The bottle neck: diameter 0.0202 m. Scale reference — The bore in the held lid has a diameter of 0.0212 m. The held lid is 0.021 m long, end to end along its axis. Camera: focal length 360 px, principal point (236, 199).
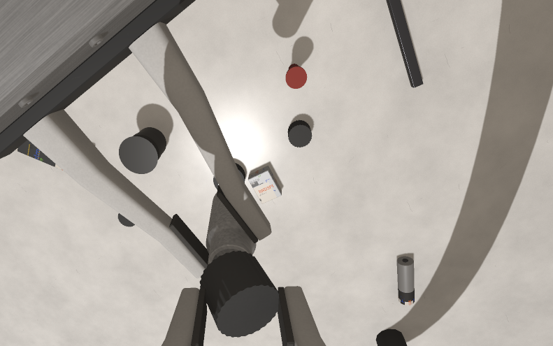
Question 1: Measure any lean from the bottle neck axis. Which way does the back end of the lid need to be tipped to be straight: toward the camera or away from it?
The back end needs to be tipped toward the camera.

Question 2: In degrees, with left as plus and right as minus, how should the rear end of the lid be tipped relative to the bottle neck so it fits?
+22°

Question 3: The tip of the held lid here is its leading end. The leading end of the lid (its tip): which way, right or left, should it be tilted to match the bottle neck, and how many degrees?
Right, 22°
